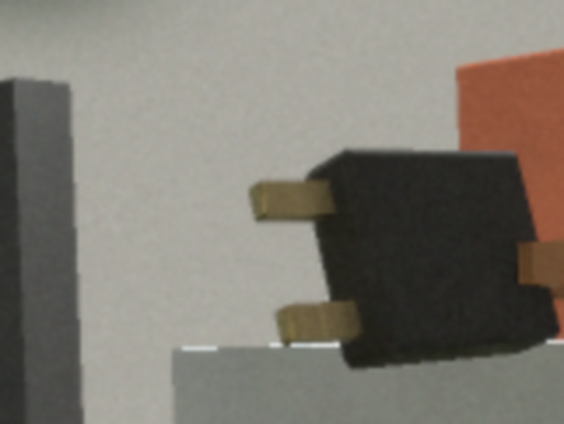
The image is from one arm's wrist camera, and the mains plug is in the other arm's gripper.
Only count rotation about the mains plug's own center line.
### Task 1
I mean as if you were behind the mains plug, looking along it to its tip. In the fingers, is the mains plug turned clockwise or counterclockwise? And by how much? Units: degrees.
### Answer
clockwise, 15.1°
